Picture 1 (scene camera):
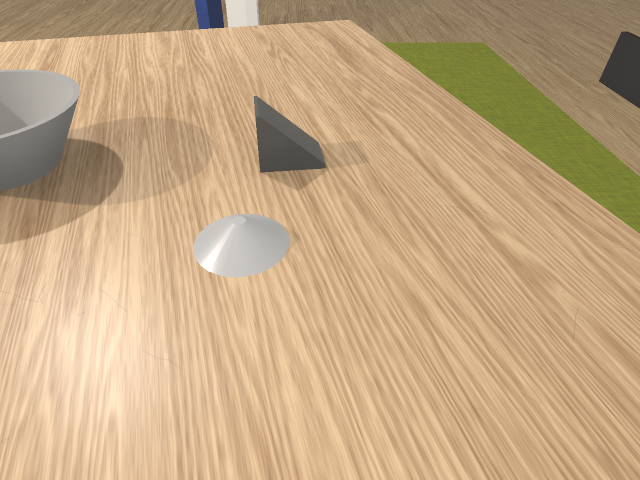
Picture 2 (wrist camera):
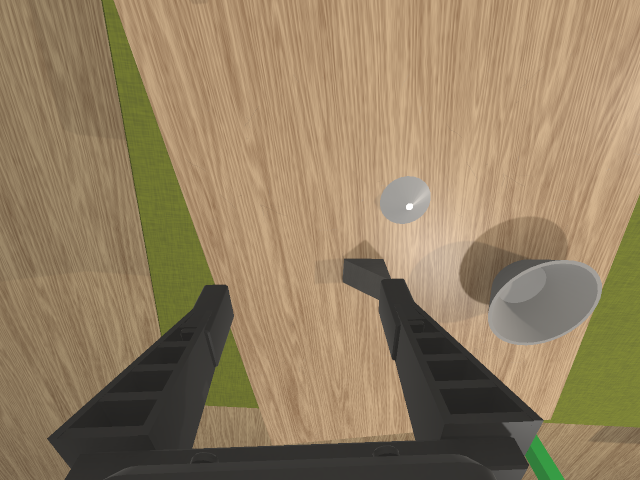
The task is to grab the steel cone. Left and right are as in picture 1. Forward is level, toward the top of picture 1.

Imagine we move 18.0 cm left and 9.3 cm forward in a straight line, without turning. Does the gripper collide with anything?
No
